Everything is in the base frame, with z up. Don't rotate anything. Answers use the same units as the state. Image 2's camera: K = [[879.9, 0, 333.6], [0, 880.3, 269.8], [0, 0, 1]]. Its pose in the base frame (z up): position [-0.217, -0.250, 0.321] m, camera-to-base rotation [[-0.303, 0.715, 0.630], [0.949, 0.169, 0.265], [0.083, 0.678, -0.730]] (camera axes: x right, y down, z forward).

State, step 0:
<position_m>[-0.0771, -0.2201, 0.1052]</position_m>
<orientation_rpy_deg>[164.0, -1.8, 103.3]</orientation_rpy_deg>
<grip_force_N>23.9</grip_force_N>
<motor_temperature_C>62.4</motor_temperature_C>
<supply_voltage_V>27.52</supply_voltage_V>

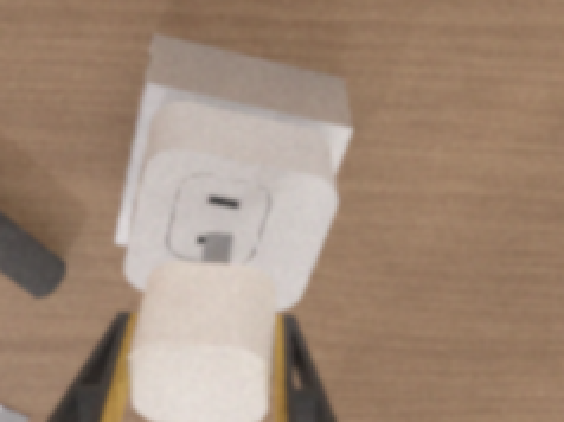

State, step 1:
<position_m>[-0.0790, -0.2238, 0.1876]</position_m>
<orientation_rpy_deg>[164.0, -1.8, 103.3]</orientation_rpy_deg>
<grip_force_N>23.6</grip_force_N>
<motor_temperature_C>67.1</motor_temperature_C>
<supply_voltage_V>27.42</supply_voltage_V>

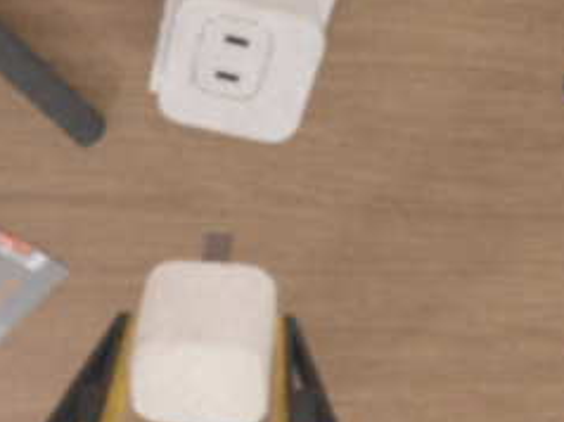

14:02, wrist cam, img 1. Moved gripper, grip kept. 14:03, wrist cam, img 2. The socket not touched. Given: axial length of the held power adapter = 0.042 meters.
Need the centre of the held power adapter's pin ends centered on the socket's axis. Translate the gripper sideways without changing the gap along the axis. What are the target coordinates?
[-0.0806, -0.2216, 0.1876]
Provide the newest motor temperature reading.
67.1 C
